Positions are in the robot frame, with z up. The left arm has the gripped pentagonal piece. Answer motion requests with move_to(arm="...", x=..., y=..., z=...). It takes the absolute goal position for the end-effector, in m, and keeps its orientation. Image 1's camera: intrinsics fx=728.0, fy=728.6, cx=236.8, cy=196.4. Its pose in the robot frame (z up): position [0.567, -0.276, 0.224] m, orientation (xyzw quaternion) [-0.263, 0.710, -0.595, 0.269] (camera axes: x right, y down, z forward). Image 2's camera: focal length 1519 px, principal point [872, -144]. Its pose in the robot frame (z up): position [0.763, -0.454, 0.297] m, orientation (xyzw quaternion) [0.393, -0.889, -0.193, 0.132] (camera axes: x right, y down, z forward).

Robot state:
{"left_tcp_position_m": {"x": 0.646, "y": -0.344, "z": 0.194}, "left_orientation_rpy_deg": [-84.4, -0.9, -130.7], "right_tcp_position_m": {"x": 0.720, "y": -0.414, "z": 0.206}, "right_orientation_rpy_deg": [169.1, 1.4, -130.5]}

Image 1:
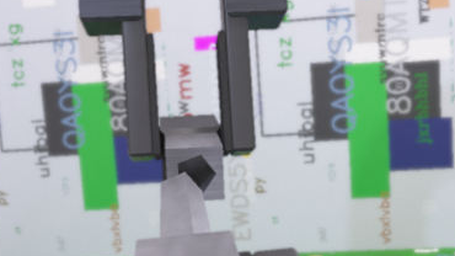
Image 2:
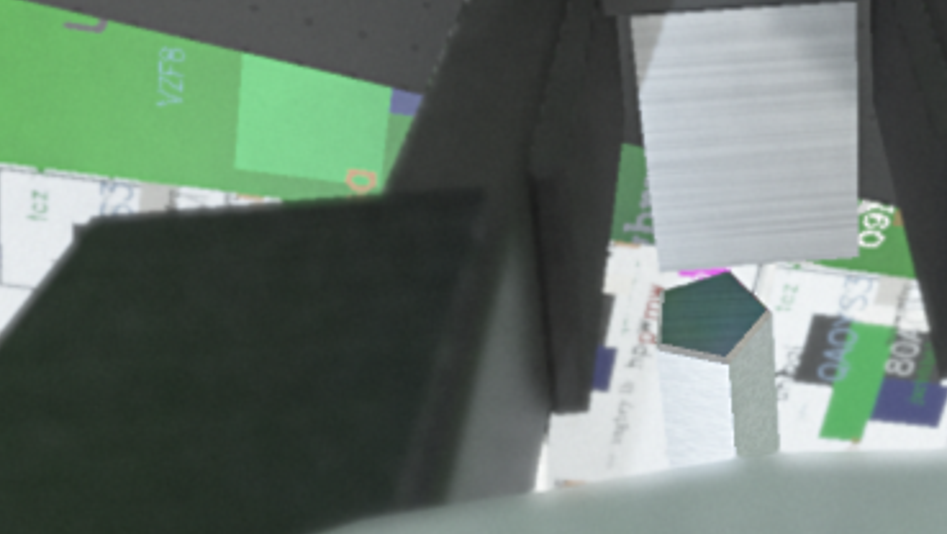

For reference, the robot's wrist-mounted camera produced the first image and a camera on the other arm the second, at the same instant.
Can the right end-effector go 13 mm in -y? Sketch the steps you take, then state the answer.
Now at {"x": 0.720, "y": -0.414, "z": 0.206}
Move by {"x": 0.000, "y": -0.013, "z": 0.000}
x: 0.720 + 0.000 = 0.720
y: -0.414 - 0.013 = -0.427
z: 0.206 + 0.000 = 0.206
Answer: move_to(arm="right", x=0.720, y=-0.427, z=0.206)
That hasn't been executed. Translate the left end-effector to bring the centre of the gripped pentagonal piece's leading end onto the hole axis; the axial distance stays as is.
move_to(arm="left", x=0.643, y=-0.347, z=0.195)
